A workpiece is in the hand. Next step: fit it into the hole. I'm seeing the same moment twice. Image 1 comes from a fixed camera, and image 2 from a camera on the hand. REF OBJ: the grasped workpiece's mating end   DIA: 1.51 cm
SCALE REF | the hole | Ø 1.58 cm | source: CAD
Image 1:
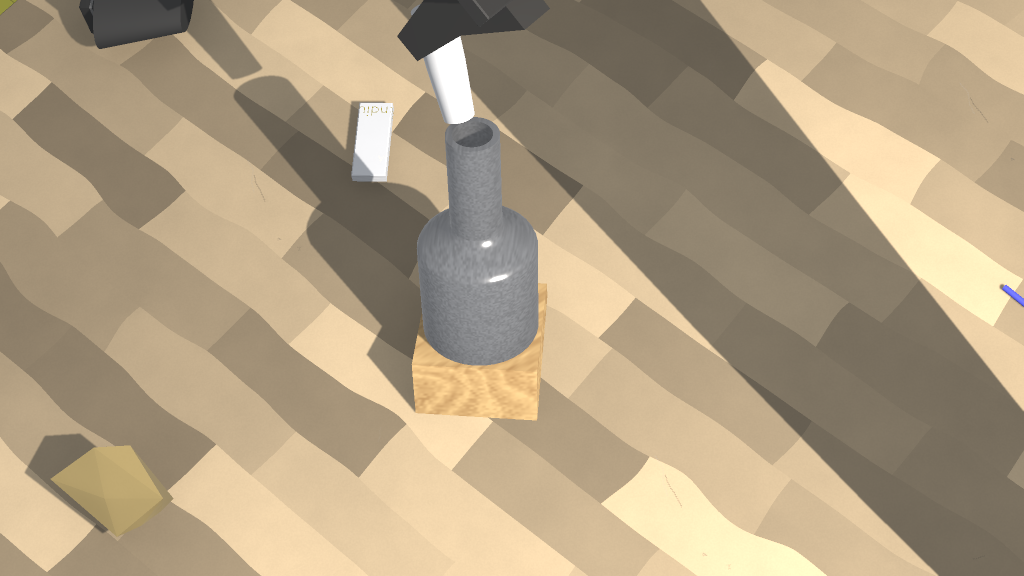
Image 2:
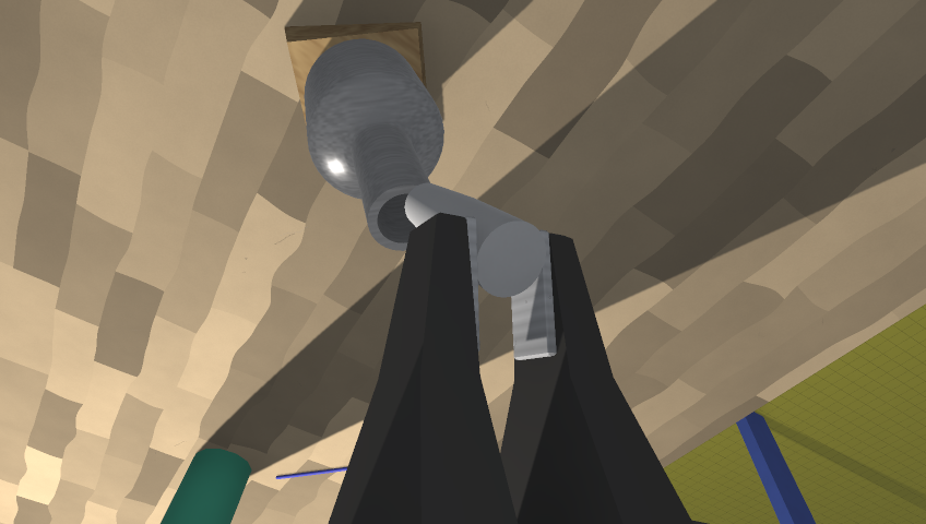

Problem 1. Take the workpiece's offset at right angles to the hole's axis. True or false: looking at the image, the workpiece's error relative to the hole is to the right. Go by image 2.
True
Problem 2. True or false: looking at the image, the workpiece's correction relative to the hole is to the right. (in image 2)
False
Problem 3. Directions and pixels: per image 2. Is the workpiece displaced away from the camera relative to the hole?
No
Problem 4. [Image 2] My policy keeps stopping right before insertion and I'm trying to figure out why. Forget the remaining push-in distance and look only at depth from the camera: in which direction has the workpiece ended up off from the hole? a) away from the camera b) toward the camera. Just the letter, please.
b
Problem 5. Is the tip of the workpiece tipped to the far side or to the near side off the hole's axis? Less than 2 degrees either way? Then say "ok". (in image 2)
Far side
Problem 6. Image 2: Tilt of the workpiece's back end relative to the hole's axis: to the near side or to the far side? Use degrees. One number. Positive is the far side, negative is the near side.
-10
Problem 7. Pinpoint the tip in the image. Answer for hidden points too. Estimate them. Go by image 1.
x=459, y=116
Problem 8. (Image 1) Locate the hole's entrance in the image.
x=472, y=134
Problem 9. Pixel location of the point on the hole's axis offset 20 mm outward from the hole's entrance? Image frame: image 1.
x=470, y=92
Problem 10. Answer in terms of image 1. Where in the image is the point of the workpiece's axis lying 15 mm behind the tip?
x=450, y=81
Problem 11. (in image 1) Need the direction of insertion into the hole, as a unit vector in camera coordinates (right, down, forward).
[0.02, 0.71, 0.70]
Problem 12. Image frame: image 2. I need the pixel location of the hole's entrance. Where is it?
x=405, y=219
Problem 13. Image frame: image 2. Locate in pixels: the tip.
x=425, y=205
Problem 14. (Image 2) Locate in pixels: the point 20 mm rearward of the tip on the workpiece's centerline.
x=457, y=225
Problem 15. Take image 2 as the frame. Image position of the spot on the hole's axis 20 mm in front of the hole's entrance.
x=419, y=259
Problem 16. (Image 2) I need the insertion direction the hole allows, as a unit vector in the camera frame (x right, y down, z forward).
[-0.26, -0.56, 0.78]
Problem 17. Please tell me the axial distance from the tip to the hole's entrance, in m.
0.0038 m
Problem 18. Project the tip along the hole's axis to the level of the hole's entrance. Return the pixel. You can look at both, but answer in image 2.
x=423, y=198
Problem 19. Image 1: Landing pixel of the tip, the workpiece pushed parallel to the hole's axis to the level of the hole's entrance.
x=459, y=124
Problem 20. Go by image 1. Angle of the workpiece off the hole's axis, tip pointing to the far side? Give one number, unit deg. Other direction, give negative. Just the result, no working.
-14
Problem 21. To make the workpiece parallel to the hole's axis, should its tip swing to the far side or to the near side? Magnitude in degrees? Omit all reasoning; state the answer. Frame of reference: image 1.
Far side, 14 degrees
